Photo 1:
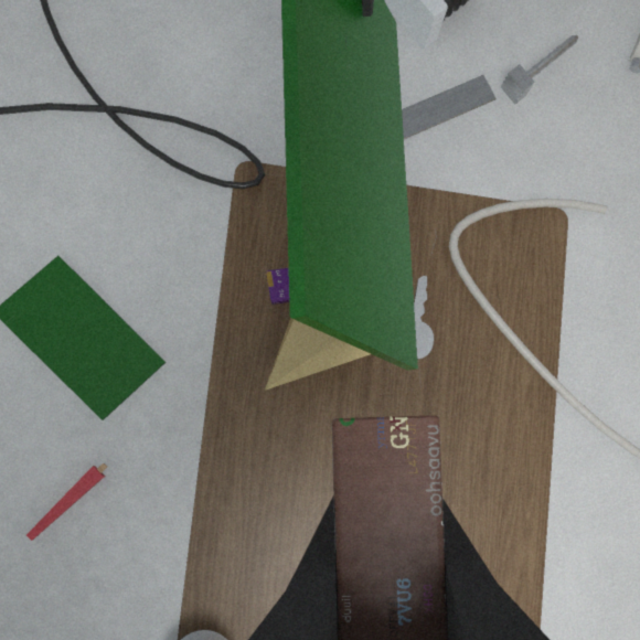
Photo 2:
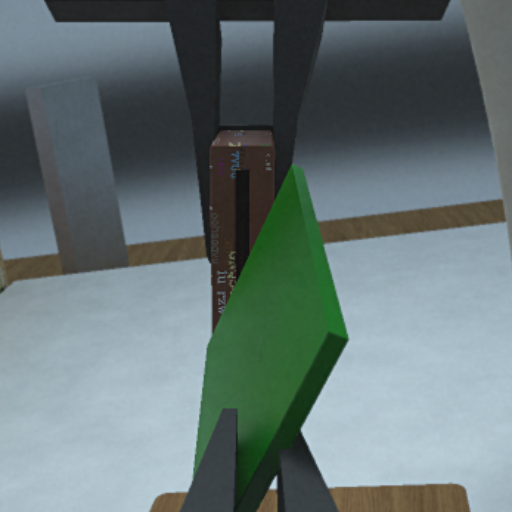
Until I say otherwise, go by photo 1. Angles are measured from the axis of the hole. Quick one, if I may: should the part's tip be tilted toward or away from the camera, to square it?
Away

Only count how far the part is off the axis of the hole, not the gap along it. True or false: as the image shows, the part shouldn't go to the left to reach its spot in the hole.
True

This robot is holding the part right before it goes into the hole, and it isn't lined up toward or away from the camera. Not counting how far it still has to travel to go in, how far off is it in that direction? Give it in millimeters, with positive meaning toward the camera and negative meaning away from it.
+6.4 mm

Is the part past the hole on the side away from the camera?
No
